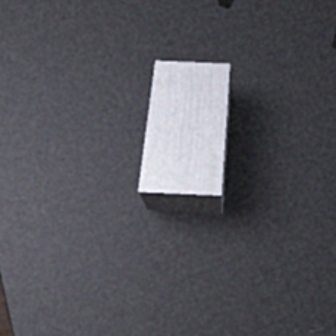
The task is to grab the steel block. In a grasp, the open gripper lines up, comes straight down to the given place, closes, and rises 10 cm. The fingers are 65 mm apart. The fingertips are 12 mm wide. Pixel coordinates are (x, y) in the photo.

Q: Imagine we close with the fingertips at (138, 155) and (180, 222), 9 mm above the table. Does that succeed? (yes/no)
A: no
